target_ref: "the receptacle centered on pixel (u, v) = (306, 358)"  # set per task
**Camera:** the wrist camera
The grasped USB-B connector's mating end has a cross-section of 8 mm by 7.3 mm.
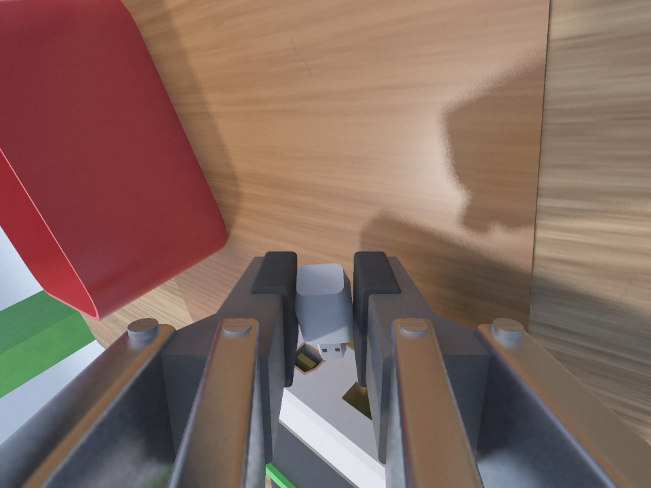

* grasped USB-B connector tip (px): [332, 348]
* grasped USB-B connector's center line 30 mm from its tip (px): [321, 286]
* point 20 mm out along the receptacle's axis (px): [303, 314]
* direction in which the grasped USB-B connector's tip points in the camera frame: [0.10, 0.68, 0.73]
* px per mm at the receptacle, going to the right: 3.2
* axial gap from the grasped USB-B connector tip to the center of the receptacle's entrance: 11.1 mm
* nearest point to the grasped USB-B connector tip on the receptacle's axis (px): [304, 335]
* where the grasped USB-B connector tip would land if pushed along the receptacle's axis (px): [332, 371]
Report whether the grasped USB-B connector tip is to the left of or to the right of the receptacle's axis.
right
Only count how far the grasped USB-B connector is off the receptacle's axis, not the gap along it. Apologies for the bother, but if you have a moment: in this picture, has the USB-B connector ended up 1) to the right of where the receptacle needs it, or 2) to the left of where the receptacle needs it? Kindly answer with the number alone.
1
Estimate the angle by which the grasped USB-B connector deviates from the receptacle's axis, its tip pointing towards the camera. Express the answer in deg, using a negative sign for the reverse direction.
-10
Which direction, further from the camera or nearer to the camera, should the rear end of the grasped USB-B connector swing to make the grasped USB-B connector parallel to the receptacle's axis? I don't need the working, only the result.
further
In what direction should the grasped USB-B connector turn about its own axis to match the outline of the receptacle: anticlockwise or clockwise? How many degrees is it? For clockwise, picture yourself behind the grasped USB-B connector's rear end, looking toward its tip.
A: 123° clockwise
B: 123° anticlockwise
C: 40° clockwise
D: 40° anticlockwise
C
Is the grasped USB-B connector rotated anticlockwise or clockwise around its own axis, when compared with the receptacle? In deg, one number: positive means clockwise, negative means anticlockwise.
-40
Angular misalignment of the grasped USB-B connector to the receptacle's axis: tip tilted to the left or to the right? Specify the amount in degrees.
right, 6°
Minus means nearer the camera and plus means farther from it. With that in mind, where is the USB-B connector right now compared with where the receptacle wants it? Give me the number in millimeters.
-5.0 mm
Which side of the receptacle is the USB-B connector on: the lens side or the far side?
the lens side
